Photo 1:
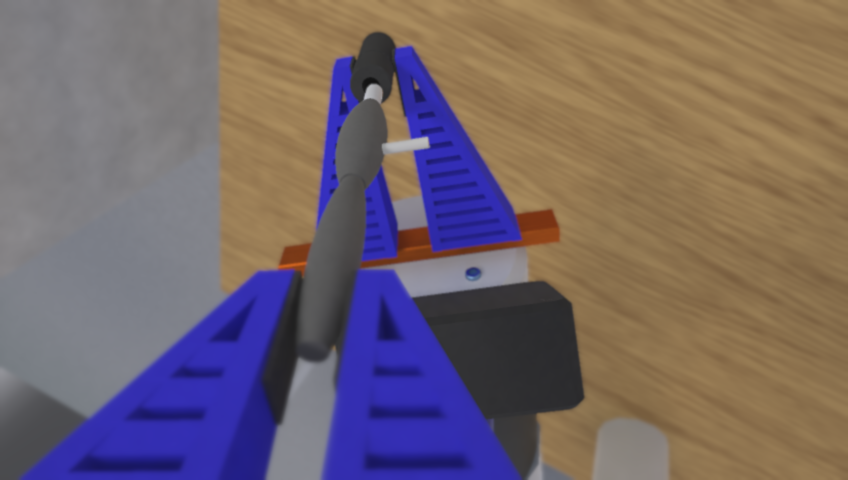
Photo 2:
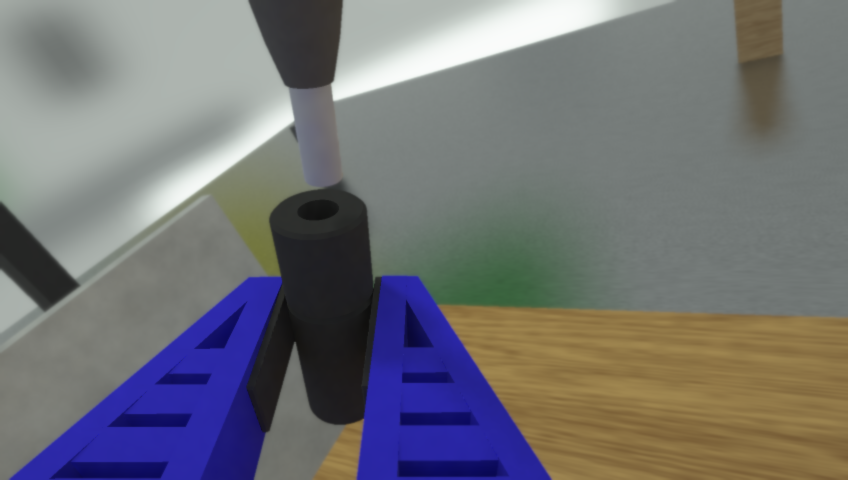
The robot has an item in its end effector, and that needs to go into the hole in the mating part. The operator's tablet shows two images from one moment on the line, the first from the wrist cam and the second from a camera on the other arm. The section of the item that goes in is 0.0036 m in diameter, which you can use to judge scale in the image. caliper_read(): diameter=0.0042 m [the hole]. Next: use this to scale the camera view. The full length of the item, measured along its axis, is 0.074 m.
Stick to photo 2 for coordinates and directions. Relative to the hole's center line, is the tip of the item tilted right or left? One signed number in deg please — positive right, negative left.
1
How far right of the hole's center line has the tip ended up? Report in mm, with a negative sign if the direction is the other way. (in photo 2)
1.0
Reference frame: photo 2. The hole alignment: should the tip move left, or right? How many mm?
Left, 1.0 mm
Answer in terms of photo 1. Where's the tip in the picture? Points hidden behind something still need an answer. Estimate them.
[374, 92]
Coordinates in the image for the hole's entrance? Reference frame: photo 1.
[370, 86]
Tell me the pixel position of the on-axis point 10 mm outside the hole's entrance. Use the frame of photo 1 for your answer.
[367, 102]
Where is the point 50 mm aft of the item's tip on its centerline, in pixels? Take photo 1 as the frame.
[344, 220]
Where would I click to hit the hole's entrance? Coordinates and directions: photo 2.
[318, 209]
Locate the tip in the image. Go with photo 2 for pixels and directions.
[324, 178]
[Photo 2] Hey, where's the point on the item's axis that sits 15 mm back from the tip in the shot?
[298, 7]
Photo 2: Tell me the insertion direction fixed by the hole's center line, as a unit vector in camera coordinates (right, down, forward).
[0.01, 0.83, 0.56]
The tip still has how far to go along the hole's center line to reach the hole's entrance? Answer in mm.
3.6 mm
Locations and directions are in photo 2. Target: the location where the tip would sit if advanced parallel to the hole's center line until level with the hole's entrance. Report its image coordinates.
[328, 210]
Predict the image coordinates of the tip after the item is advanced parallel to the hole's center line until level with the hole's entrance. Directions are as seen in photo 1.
[375, 86]
